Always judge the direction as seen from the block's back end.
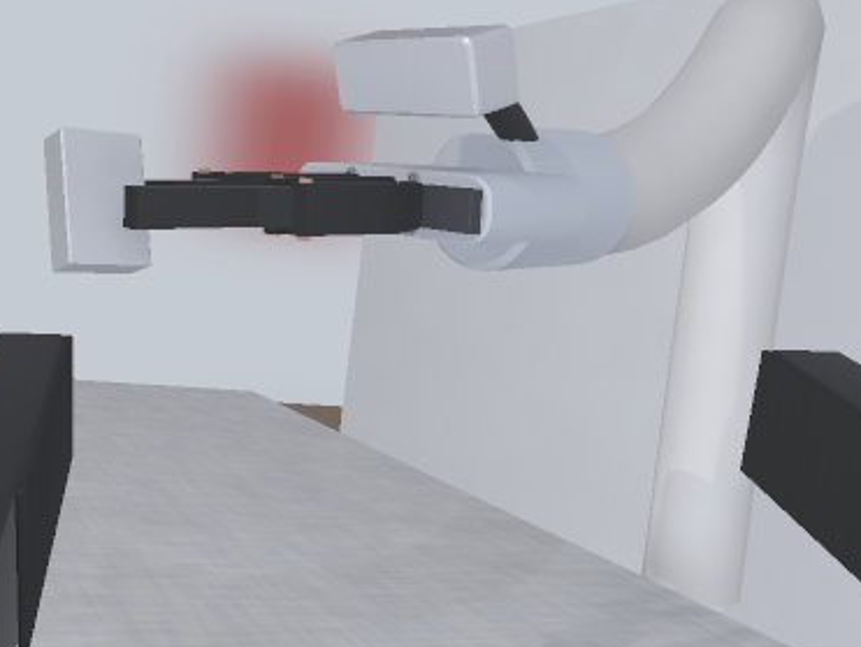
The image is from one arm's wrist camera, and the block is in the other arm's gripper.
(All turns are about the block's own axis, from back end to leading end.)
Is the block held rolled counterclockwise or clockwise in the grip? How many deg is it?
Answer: 19.2 deg clockwise
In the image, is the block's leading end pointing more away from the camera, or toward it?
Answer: Toward
